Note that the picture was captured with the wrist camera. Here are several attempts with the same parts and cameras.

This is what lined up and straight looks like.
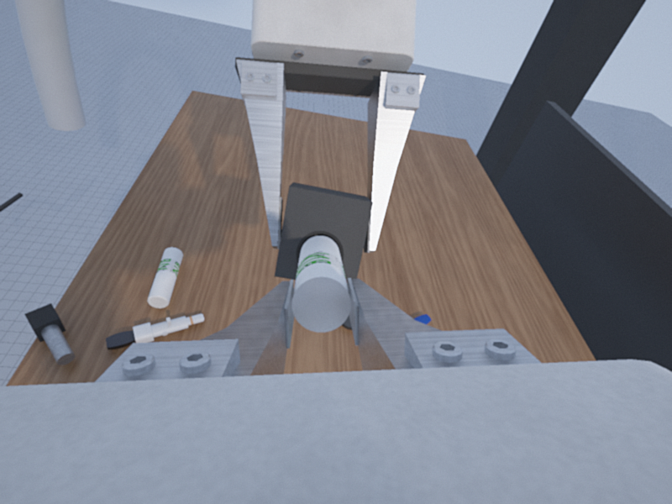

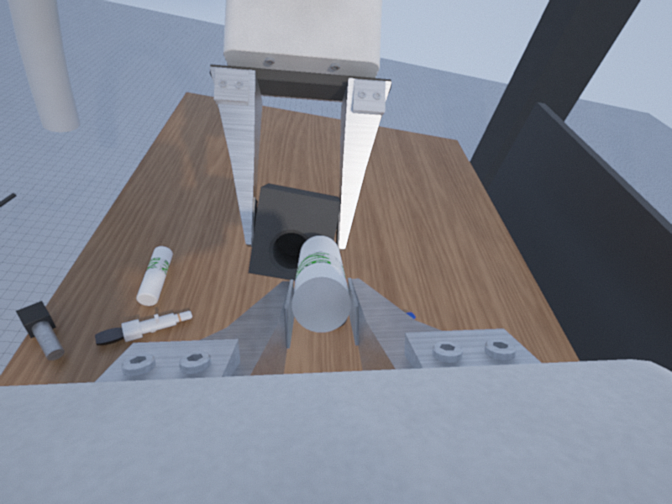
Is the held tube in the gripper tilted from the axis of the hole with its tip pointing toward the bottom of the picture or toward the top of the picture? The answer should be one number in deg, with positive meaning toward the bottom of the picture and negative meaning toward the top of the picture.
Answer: 0
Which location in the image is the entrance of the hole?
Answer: (291, 251)
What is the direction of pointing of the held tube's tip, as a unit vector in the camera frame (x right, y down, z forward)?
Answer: [-0.05, -0.24, 0.97]

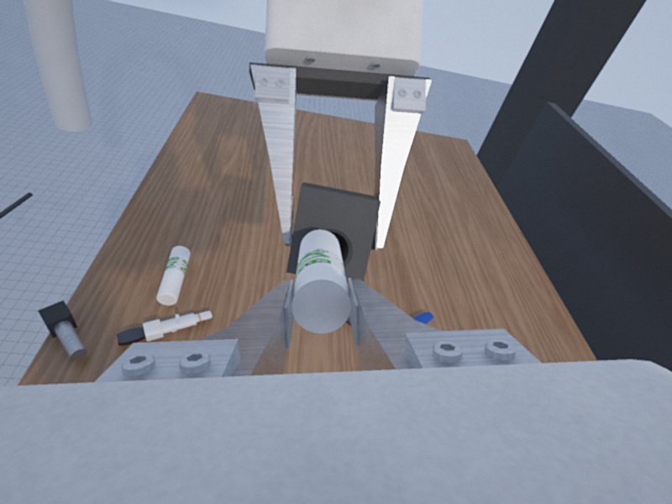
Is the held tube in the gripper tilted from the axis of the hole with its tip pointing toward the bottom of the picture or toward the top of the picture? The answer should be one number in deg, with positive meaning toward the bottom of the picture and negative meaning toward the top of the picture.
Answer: -3
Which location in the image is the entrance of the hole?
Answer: (330, 251)
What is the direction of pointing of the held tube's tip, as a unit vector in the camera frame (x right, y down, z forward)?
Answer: [-0.05, -0.29, 0.96]

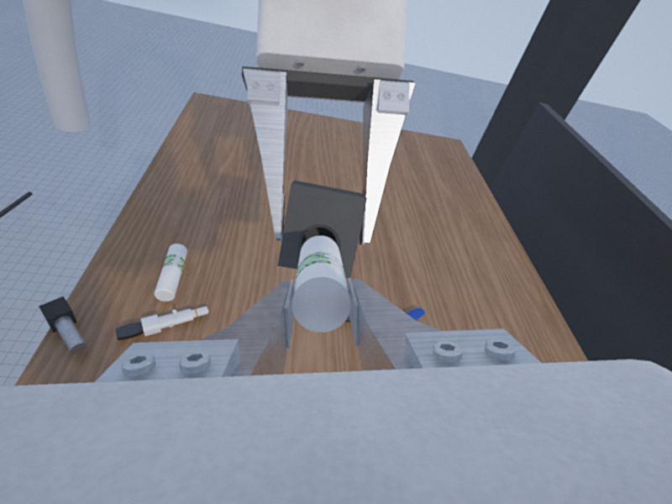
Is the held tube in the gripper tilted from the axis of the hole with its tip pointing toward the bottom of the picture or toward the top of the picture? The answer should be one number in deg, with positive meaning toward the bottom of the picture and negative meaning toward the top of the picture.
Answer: 0
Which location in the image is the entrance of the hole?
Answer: (319, 245)
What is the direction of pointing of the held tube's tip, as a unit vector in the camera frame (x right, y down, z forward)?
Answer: [-0.05, -0.24, 0.97]

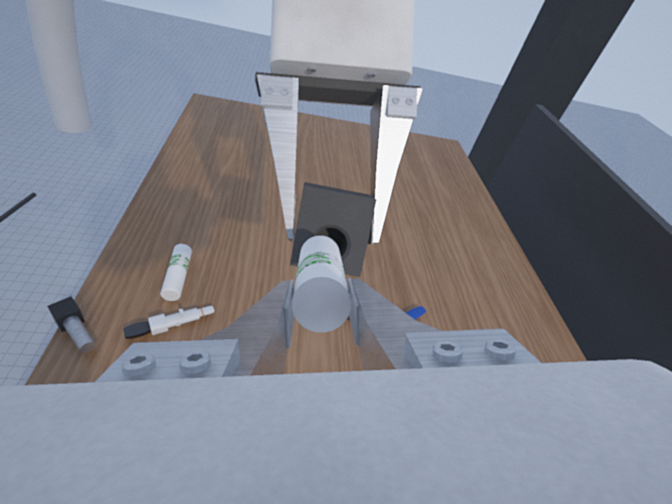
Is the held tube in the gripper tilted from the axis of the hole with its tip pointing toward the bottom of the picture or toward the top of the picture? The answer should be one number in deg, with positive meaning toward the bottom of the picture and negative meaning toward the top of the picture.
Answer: 0
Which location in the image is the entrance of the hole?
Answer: (330, 245)
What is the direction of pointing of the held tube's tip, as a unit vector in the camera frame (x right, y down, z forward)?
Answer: [-0.05, -0.24, 0.97]

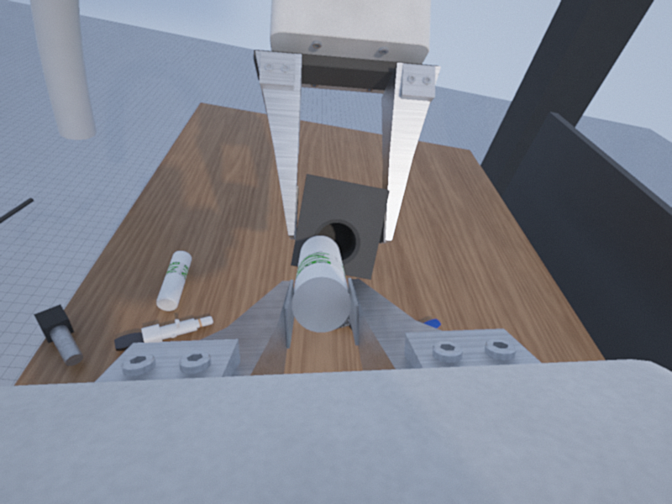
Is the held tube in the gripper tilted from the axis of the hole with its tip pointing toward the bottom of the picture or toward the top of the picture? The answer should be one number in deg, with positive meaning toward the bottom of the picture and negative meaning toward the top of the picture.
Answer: -2
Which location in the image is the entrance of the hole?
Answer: (336, 242)
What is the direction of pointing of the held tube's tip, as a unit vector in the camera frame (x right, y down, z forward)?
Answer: [-0.05, -0.24, 0.97]
